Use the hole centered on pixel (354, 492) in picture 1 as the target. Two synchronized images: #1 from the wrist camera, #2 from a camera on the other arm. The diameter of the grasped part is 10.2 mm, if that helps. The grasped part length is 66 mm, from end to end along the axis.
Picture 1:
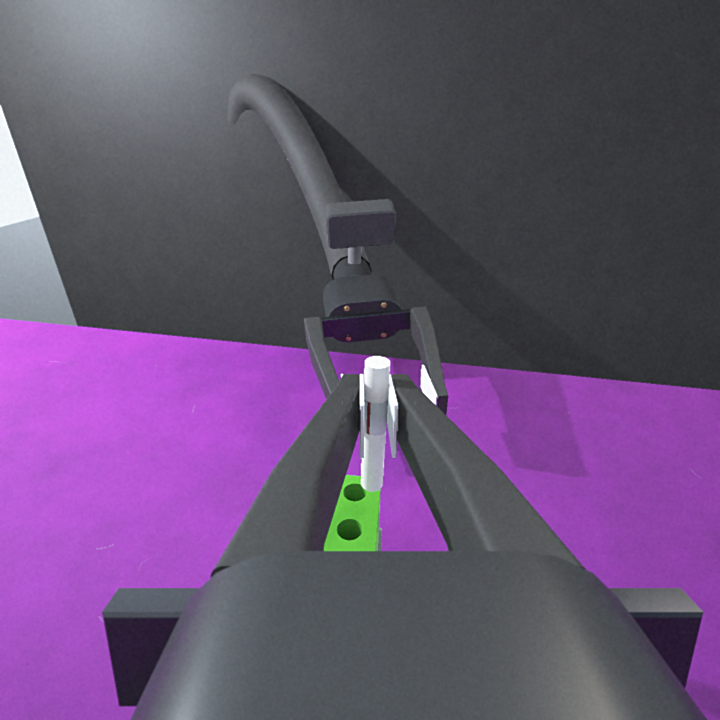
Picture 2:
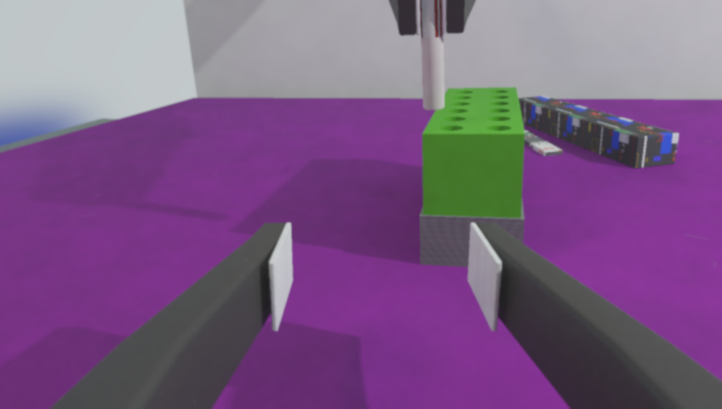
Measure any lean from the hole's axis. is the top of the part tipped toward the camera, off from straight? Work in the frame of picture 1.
no
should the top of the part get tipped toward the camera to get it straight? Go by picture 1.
yes
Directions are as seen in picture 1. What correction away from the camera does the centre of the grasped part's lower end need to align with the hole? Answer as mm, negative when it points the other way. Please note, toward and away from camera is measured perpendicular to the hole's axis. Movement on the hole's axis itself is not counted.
4
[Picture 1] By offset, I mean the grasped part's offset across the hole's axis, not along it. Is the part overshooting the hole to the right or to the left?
right
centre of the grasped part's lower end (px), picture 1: (371, 484)
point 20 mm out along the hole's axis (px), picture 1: (354, 461)
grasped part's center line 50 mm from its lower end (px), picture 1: (376, 395)
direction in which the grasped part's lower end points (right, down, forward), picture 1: [-0.02, 0.88, 0.47]
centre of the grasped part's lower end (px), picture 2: (433, 108)
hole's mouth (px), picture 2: (451, 128)
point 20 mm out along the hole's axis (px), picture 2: (451, 85)
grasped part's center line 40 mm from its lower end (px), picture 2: (431, 20)
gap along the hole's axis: 9 mm
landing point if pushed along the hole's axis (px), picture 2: (434, 126)
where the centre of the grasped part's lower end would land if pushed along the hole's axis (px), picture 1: (371, 498)
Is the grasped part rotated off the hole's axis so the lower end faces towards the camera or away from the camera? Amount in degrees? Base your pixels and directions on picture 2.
away, 1.9 deg
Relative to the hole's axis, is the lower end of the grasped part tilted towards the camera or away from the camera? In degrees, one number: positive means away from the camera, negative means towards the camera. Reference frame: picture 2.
1.9
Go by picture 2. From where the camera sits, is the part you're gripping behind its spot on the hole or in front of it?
Behind
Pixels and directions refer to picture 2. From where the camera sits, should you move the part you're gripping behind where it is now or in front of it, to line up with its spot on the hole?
In front
